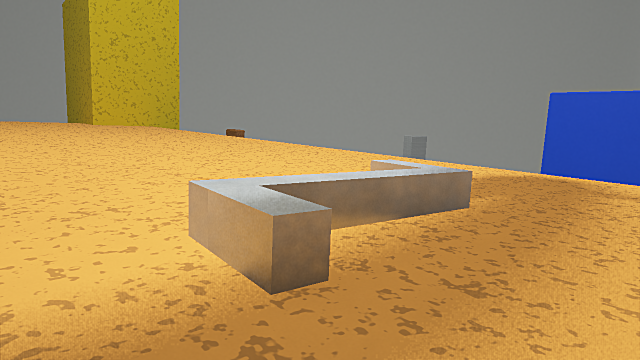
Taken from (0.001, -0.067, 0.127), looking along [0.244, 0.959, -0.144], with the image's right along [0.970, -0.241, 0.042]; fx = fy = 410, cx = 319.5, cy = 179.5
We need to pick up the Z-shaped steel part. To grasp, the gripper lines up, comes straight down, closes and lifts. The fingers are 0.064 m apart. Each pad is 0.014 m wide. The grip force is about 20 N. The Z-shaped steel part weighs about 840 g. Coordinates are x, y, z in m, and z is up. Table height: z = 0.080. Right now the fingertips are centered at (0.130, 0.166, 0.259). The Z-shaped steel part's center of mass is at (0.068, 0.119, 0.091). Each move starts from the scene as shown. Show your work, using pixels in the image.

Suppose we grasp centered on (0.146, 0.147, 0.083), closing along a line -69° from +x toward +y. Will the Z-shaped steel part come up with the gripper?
Open fingertips: (423, 191) and (516, 211)
Their height above the table: 0.003 m
Way in: a finger hits the Z-shaped steel part at (409, 163).
Answer: No.

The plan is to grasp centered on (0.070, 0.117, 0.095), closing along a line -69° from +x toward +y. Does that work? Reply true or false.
Open fingertips: (325, 180) and (414, 201)
Their height above the table: 0.015 m
Way in: clear.
The fingers overlap it by 0.007 m from their tips.
Width at the pads: 0.019 m
Once gripped, the pads press on it head-on.
Weight: about 840 g
Center of mass: (357, 197), 0.002 m horizontally from the middle of where it's gripped
The pads can hold that.
Answer: true
